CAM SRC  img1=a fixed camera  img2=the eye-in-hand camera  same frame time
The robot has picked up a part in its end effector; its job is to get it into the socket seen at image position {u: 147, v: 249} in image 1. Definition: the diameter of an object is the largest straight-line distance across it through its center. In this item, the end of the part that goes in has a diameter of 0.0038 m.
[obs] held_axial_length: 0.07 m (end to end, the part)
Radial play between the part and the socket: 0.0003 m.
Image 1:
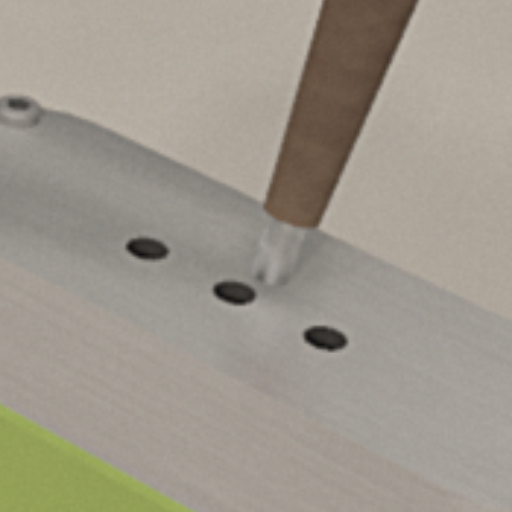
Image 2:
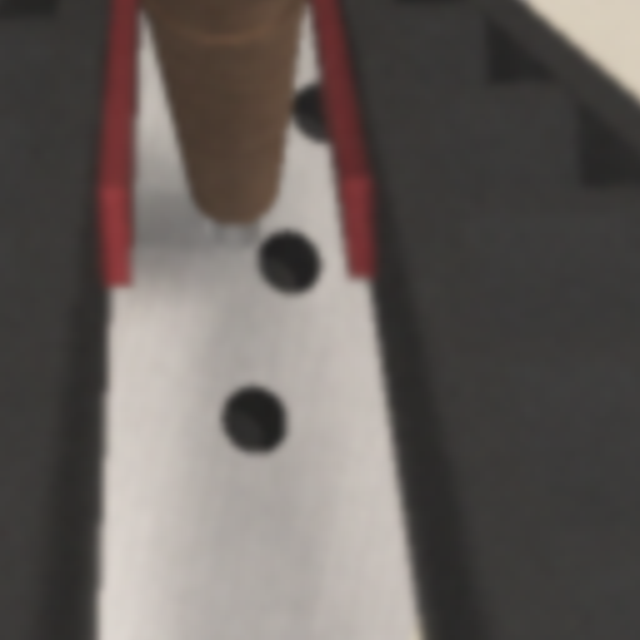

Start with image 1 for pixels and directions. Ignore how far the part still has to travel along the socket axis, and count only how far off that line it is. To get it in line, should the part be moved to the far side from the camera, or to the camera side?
To the far side from the camera, 2 mm.
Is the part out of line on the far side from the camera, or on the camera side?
On the camera side, 2 mm.
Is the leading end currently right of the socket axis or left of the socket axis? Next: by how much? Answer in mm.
12 mm right
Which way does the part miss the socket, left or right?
right
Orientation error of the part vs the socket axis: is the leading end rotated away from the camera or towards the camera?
Towards
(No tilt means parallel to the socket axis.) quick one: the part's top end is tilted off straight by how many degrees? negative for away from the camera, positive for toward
-12°
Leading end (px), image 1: [268, 277]
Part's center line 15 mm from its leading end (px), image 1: [318, 141]
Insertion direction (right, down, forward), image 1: [-0.06, 0.86, 0.51]
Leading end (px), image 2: [236, 223]
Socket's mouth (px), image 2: [254, 419]
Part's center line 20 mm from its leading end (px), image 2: [229, 98]
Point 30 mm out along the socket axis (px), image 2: [382, 303]
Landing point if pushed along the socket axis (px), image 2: [234, 226]
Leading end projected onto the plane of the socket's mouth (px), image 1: [267, 282]
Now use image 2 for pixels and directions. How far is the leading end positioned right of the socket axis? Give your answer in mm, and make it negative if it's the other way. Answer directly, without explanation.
-1
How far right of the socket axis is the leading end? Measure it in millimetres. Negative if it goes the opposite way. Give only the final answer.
-1
